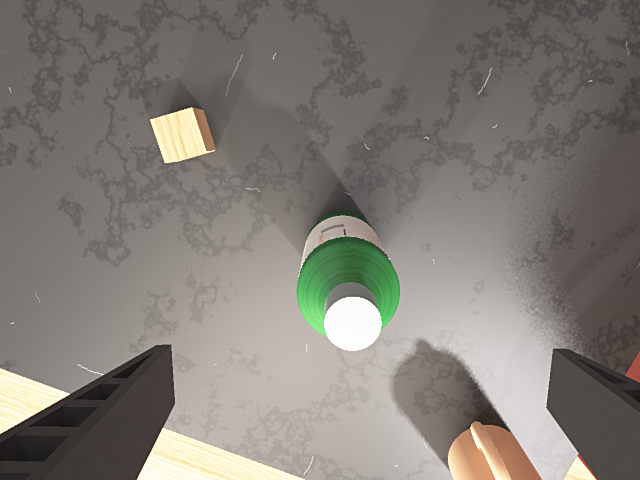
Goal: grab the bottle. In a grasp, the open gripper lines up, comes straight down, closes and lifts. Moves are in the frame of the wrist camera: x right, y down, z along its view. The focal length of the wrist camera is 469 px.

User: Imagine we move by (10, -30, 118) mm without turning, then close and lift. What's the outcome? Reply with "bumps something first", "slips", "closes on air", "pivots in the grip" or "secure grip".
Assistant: closes on air

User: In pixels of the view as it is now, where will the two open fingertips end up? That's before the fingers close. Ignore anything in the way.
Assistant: (262, 254) and (460, 256)

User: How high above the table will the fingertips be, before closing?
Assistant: 137 mm
